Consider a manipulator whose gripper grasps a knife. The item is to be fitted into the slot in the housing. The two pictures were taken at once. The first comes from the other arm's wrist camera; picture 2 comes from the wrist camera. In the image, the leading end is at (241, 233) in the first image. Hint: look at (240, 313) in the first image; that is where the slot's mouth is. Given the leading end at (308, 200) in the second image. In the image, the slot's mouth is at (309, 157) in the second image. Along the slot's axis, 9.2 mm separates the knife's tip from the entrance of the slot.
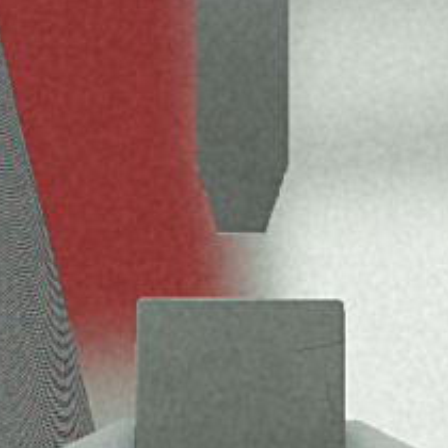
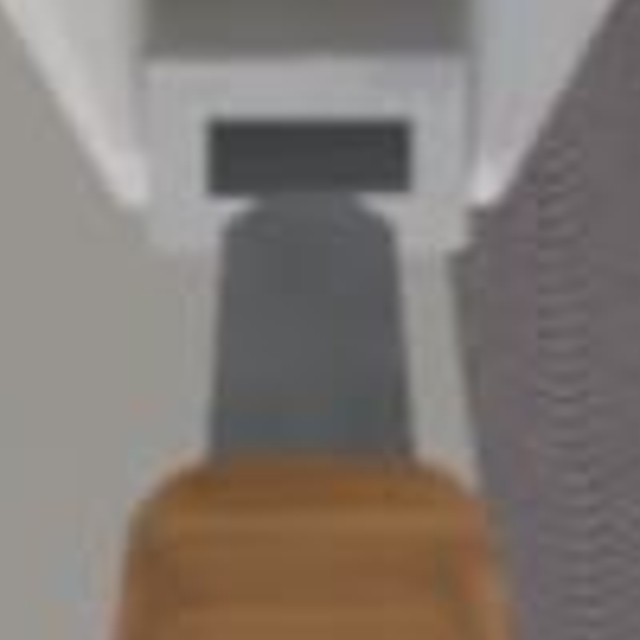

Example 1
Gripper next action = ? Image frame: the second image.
It's lined up and straight, so slide it straight in.

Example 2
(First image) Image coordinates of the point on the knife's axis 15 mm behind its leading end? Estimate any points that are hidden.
(242, 106)

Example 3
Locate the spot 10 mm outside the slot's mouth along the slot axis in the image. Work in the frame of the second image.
(310, 204)

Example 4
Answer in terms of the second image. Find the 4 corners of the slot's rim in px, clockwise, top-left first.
(204, 117), (414, 116), (413, 196), (206, 197)

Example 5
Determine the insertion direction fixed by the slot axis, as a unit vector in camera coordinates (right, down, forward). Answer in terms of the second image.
[-0.03, -0.56, 0.83]

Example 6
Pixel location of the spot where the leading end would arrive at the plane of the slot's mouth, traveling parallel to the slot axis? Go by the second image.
(308, 156)

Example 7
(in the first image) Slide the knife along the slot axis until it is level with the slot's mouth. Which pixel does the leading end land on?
(241, 313)

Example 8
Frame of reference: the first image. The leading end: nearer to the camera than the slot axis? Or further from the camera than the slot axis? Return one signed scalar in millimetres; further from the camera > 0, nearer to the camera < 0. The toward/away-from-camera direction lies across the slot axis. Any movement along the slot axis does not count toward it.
0.0
